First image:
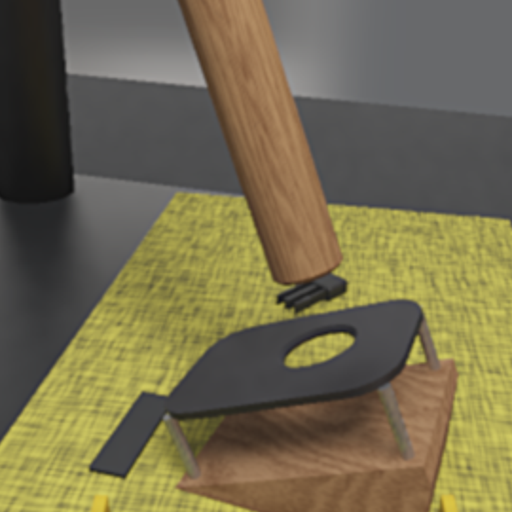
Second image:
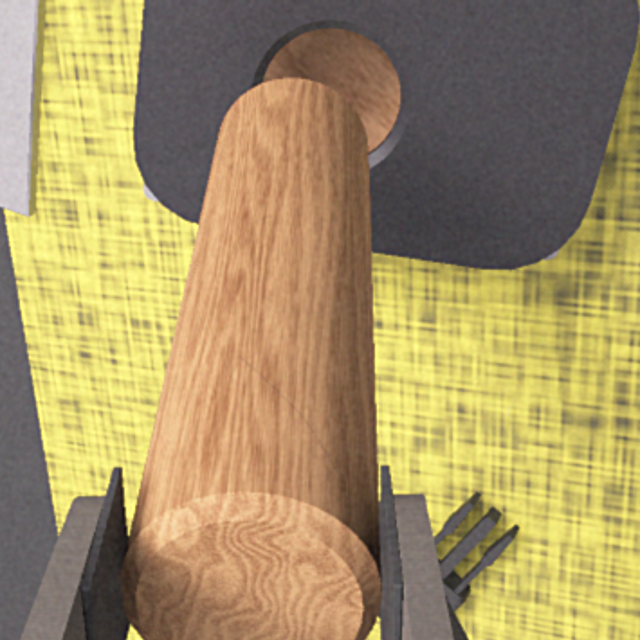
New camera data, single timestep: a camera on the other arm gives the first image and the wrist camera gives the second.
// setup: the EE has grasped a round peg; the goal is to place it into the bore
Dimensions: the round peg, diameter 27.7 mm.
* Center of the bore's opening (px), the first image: (316, 344)
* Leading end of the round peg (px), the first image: (309, 273)
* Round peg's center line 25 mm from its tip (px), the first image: (288, 210)
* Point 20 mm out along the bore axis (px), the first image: (299, 298)
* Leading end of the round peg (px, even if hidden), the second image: (293, 147)
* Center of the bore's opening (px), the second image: (330, 101)
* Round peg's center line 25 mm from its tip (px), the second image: (287, 205)
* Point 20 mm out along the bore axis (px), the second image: (331, 133)
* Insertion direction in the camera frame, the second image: [0.01, -0.53, 0.85]
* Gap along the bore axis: 28.7 mm
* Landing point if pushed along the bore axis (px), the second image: (296, 100)
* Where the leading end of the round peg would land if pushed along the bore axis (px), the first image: (333, 340)
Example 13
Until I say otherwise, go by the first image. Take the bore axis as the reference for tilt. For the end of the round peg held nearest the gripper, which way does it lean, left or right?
right
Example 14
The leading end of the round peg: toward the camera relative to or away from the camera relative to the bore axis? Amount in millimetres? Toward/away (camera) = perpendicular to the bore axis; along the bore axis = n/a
2.2 mm toward
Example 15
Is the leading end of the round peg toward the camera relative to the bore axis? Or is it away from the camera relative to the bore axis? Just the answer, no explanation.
Toward
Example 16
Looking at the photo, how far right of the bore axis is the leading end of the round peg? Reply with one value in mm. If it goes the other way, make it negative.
+6.6
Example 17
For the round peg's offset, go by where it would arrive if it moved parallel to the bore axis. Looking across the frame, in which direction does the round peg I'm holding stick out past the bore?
To the right.
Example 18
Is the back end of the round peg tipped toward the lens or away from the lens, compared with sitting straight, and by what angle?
Away from the lens, 3°
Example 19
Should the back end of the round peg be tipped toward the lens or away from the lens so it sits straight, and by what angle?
Toward the lens, 3°
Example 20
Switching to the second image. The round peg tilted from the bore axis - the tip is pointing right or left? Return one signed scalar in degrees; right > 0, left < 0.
+1
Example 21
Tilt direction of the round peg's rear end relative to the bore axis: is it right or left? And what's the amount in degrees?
1 degree left
